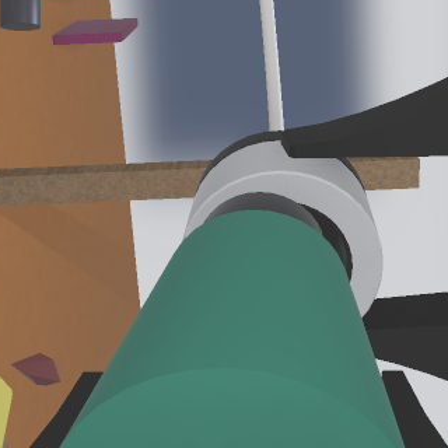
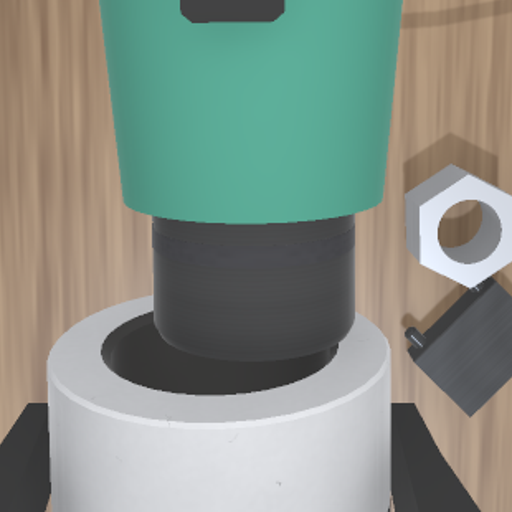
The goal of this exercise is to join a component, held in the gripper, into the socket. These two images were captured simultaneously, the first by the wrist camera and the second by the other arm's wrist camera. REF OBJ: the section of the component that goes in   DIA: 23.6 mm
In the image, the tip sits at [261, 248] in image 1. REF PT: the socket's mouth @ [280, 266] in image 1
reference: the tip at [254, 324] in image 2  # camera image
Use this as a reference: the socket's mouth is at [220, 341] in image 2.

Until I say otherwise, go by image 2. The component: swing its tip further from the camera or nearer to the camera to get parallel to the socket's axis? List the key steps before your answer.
If it were straight, the component would be seen about 69° from end-on
It's seen about 71° from end-on
Its tail end leans 71 - 69 = 2° further from the camera, so its tip points nearer to the camera
Final answer: further

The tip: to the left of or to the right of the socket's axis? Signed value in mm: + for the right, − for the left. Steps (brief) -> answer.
Tip at [254, 324], socket at [220, 341]
Gap along the axis ≈ 0.5 mm
Pushed straight in, it lands at [254, 328]
Its miss has a component of 34.2 px to the right
Scale that way ≈ 8.65 px/mm
Offset = 34.2 / 8.65 = 4.0 mm
Final answer: +4.0

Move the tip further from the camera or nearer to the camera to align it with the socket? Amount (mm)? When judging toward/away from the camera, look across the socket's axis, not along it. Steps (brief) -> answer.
Image 2: tip at [254, 324], socket at [220, 341]
Image 1: tip at [261, 248], socket at [280, 266]
Let g be the gap along the axis, d the offset away from image 2's camera, and s the offset to the right in image 2
s ≈ 3.9 mm
In image 2 it looks 1.8 mm out along the axis: 0.93 g + 0.37 d - 0.01 s = 1.8
In image 1 it looks -3.6 mm across the axis (right is positive): -1.0 d + 0.02 s = -3.6
Solving: g = 0.5 mm, d = 3.7 mm
Final answer: nearer, 3.7 mm

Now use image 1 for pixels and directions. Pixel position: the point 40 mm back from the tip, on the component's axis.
[245, 403]

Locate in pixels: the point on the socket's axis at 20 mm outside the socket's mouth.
[281, 332]

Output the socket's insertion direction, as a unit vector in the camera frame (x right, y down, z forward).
[0.02, -0.26, 0.96]

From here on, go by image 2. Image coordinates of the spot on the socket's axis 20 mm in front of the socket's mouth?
[217, 166]

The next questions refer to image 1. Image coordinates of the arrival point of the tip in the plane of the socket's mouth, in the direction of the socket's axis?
[261, 247]

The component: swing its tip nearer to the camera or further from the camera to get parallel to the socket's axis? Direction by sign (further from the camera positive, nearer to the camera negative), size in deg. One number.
0

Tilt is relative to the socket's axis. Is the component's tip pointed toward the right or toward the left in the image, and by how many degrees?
Toward the right, 2°

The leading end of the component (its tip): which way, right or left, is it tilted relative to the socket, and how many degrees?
Right, 2°
